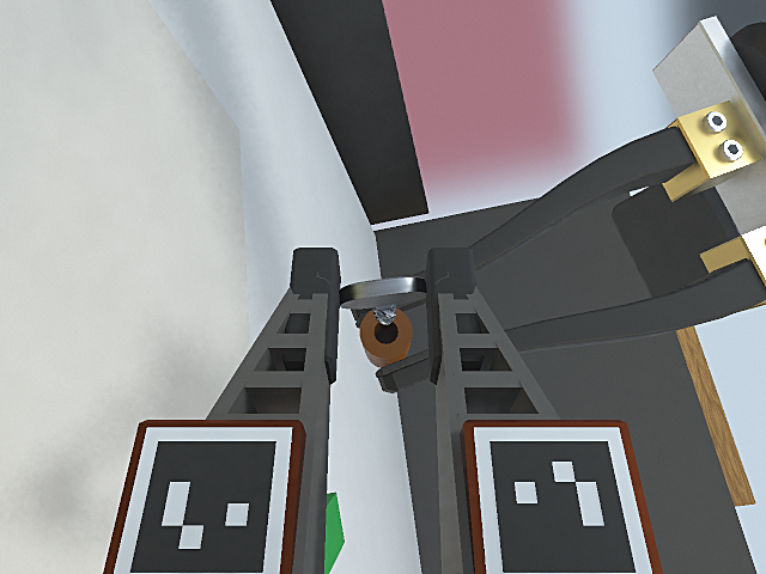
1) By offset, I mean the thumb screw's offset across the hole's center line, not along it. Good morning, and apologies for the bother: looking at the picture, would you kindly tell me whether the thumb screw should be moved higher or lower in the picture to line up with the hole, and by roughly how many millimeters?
Lower, by 2 mm
